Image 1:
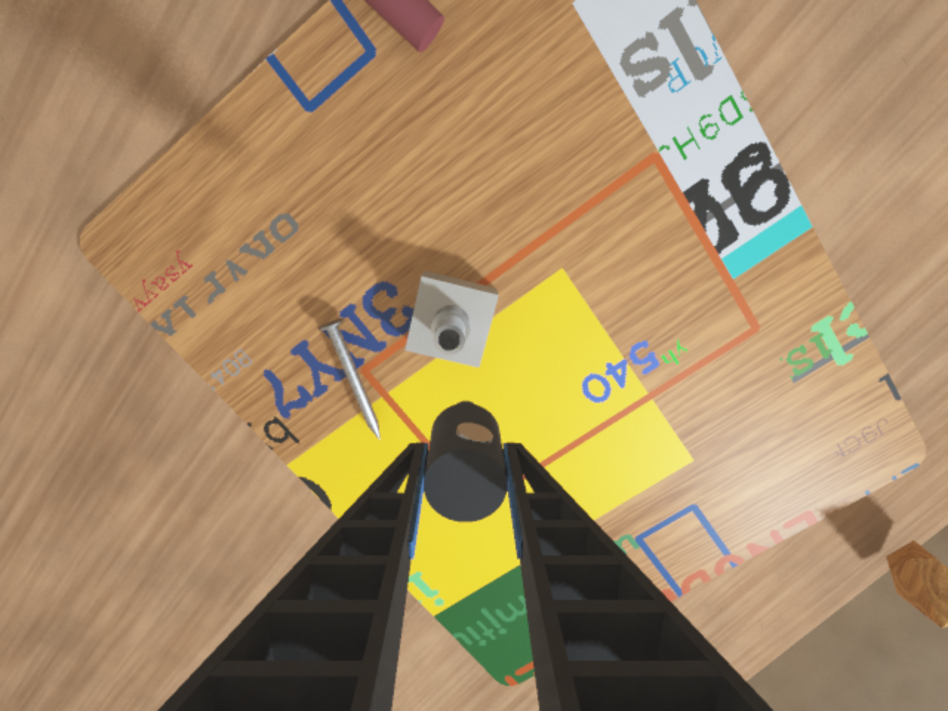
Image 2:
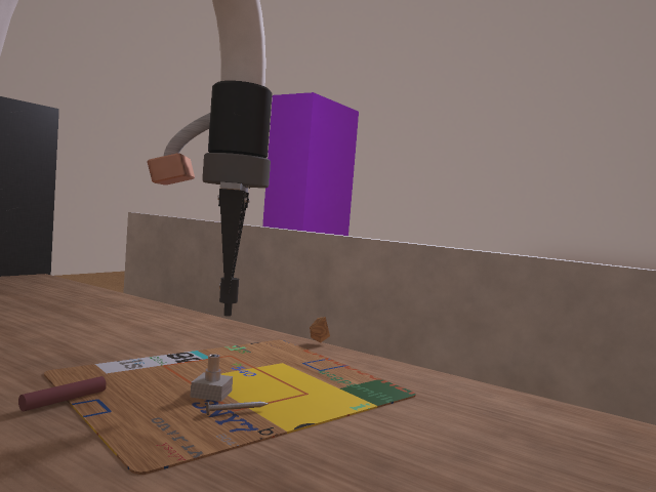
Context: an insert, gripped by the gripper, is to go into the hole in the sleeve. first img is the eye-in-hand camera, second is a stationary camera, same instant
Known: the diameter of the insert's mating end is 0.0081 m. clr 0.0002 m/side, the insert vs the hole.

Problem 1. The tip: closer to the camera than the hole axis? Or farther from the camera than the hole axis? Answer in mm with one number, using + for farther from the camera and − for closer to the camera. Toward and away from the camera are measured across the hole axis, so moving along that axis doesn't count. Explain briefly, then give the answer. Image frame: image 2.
Image 2: tip at x=227, y=315, hole at x=214, y=355
Image 1: tip at x=465, y=412, hole at x=449, y=340
Let g be the gap along the axis, d the offset away from image 2's camera, and s the offset to the right in image 2
s ≈ 10.9 mm
In image 2 it looks 41.8 mm out along the axis: 0.96 g + 0.28 d = 41.8
In image 1 it looks 7.4 mm across the axis (right is positive): 0.98 d + 0.21 s = 7.4
Solving: g = 42.0 mm, d = 5.2 mm
Answer: 5.2
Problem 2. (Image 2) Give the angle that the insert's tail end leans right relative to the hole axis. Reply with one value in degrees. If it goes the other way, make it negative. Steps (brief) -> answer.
Tip at x=227, y=315
20 mm back along its center line: x=228, y=296
If it were straight, that would be at x=228, y=296
The difference has a component of 0.1 px left
At about 0.96 px/mm, that's 0.1 / 0.96 = 0.1 mm
Its tail end leans asin(0.1 / 20) = 0° that way
Answer: 0
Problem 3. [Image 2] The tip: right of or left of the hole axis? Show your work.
Tip at x=227, y=315, hole at x=214, y=355
Gap along the axis ≈ 42.1 mm
Pushed straight in, it lands at x=224, y=354
Its miss has a component of 10.5 px right
Scale that way ≈ 0.96 px/mm
Offset = 10.5 / 0.96 = 10.9 mm
Answer: Right
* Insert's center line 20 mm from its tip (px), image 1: x=465, y=444
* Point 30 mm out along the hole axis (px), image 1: x=446, y=366
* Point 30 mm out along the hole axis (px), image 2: x=216, y=327
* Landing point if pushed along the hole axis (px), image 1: x=465, y=365
